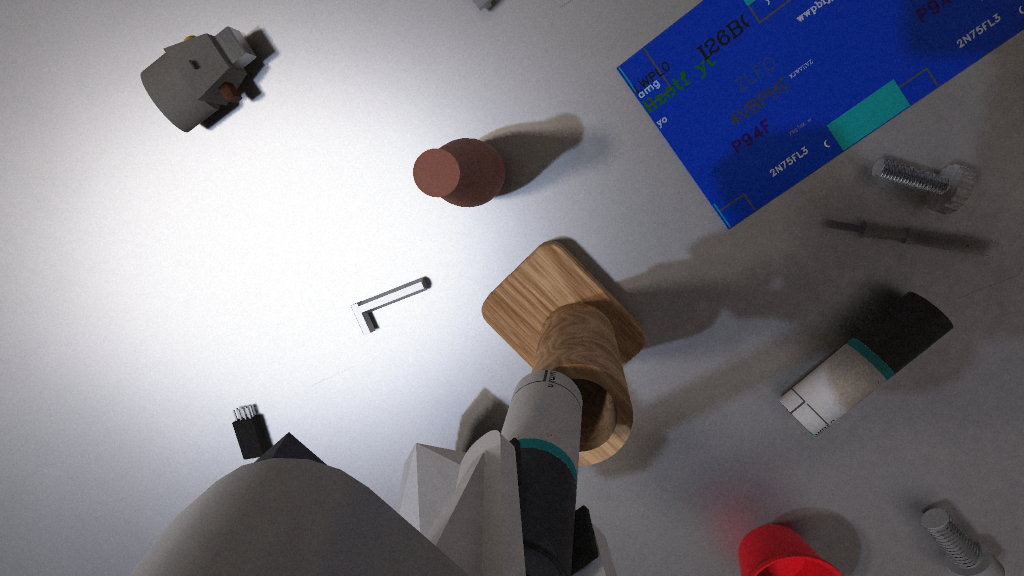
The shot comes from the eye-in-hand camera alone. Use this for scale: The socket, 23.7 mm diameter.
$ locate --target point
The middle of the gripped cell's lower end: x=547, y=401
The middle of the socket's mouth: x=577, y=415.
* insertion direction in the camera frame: [0.11, -0.20, 0.97]
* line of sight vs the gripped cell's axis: 29.2 deg
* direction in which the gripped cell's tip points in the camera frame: [0.15, -0.30, 0.94]
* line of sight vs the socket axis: 23.8 deg
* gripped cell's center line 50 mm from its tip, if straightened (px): x=536, y=490
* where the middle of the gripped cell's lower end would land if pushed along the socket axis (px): x=547, y=398
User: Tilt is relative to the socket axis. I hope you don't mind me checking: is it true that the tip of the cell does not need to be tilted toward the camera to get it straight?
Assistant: Yes
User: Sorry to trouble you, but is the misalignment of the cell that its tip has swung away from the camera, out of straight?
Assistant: No
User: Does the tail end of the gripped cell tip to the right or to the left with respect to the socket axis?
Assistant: left
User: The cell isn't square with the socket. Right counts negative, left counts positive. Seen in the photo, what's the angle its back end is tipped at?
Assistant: 2.2°
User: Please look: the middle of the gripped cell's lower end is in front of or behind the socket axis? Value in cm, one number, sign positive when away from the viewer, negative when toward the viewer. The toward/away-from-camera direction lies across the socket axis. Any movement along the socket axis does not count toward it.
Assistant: -0.47
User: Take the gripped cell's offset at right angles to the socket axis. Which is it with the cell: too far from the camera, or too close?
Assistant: Too close to the camera, 4.7 mm.
